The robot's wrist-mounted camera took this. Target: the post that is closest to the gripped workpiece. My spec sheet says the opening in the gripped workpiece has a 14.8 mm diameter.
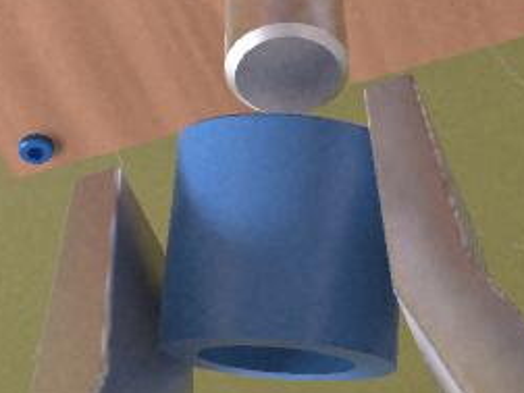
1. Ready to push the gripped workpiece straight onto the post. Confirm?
No. Swing the gripped workpiece's back end 6 degrees right and 28 degrees toward the camera, pivoting on its leading end. Then guide it straight on.
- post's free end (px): (287, 76)
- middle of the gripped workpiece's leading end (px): (291, 146)
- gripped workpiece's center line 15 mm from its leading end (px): (280, 305)
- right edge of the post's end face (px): (340, 74)
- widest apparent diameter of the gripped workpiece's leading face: 226 px
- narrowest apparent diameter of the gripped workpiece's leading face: 63 px
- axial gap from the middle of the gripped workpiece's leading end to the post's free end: 9.8 mm
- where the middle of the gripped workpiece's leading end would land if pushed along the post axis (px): (288, 76)
